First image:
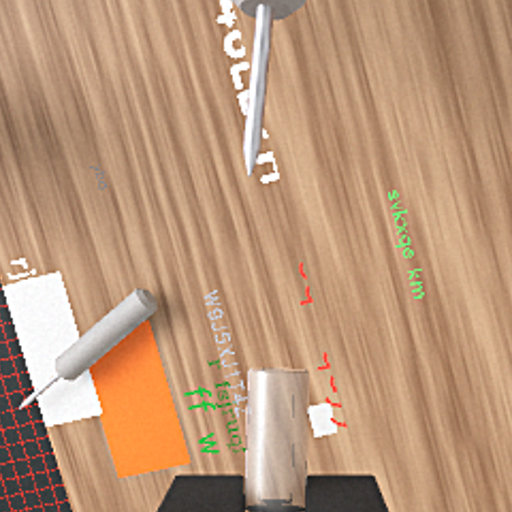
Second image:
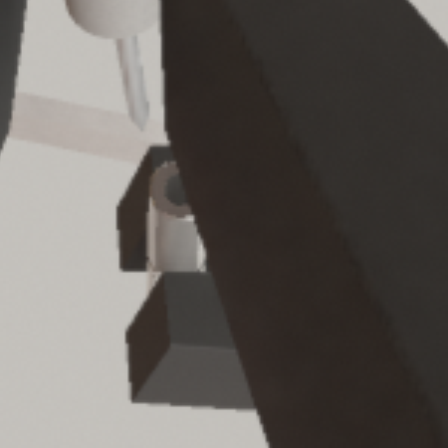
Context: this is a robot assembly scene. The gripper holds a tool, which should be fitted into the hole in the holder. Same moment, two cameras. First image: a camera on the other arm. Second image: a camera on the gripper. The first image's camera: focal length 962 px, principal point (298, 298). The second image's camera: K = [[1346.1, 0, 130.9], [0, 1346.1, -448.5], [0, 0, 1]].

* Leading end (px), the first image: (249, 176)
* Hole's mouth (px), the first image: (278, 368)
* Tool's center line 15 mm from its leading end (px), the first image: (259, 76)
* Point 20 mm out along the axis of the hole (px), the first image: (282, 221)
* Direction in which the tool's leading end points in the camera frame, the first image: [-0.09, 0.99, -0.15]
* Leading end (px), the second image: (142, 129)
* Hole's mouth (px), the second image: (180, 189)
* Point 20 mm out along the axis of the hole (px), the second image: (184, 115)
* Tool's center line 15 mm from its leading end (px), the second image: (129, 57)
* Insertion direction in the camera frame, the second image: [0.00, 0.77, 0.64]
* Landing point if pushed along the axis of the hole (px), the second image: (140, 230)
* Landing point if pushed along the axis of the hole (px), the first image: (244, 367)
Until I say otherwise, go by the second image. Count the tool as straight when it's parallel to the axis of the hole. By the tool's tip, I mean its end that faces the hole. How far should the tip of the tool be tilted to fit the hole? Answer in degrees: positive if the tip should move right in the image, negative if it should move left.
-6°
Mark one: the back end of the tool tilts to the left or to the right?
left
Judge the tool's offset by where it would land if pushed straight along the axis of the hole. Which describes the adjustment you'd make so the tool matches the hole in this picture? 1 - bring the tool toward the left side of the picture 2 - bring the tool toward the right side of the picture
2
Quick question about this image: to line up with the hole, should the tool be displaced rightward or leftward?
It should be displaced rightward.
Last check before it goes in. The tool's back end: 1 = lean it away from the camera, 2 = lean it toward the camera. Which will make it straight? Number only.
2
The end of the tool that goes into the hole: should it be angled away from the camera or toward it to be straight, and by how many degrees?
Away from the camera, 3°
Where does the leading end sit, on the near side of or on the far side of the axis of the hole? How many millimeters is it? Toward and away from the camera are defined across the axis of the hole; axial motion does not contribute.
6 mm to the near side
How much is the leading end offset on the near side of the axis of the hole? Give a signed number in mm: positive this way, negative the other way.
+6
